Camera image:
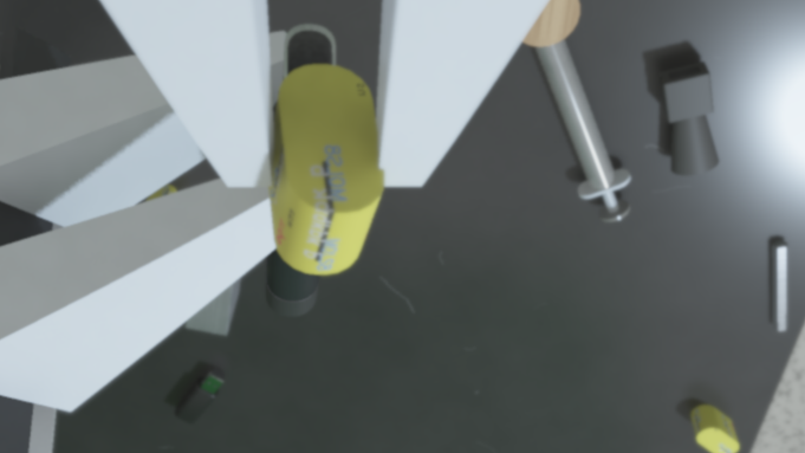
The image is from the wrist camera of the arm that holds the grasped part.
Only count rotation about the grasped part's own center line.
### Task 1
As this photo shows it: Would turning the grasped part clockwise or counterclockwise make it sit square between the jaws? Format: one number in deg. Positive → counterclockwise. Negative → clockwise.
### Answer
-6

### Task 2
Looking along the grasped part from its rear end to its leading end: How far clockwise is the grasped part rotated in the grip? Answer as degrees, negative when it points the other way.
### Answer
-6

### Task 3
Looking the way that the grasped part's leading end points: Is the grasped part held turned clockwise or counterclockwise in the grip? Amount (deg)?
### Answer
Counterclockwise, 6 deg

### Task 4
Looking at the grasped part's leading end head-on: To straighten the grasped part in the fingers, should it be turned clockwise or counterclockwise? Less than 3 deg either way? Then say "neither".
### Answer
Counterclockwise
